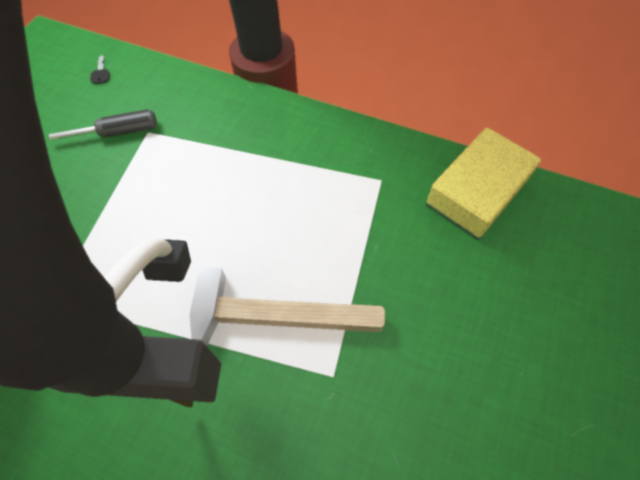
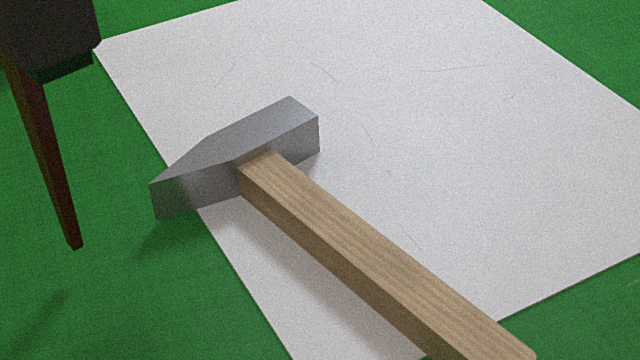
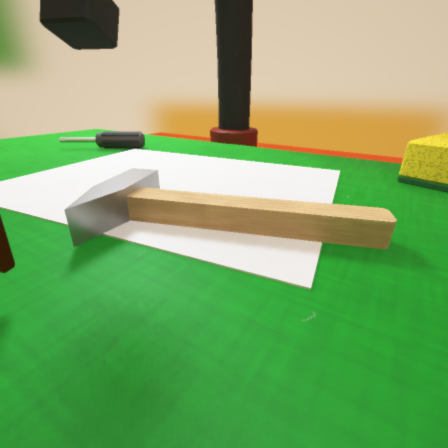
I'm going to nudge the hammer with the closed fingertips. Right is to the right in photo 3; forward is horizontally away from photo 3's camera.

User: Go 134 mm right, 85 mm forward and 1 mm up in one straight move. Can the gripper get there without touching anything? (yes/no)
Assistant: no
